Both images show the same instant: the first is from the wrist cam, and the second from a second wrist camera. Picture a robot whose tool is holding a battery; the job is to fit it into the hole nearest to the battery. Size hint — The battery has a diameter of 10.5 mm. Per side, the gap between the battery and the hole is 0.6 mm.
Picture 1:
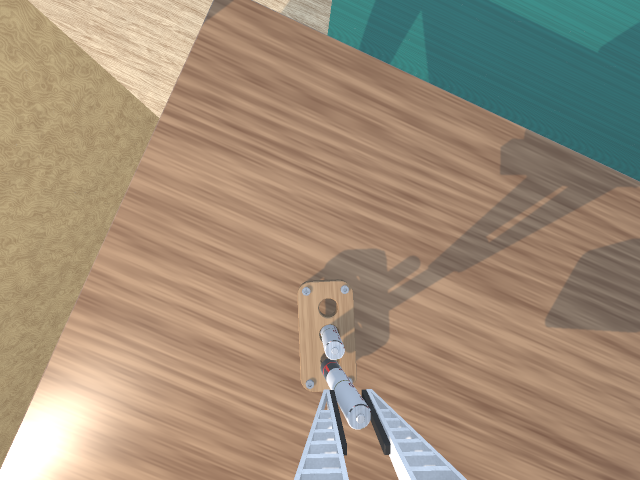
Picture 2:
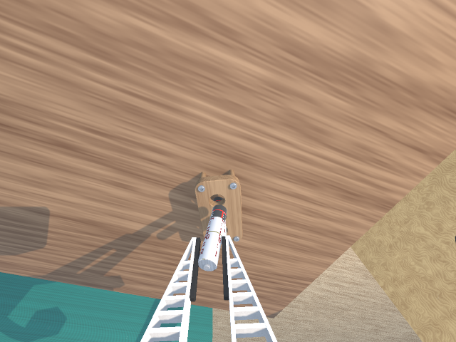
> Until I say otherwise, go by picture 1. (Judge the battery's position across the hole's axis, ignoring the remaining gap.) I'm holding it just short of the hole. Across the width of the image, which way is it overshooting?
To the left.

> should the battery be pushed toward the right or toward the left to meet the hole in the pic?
toward the right

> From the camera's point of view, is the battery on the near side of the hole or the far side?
The near side.

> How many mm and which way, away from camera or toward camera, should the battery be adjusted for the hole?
1.4 mm away from the camera.

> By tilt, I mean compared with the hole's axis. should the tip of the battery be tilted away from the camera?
yes

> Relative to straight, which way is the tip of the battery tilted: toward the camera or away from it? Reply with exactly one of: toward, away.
toward

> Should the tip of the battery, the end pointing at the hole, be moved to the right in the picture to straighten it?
Yes

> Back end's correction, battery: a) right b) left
b
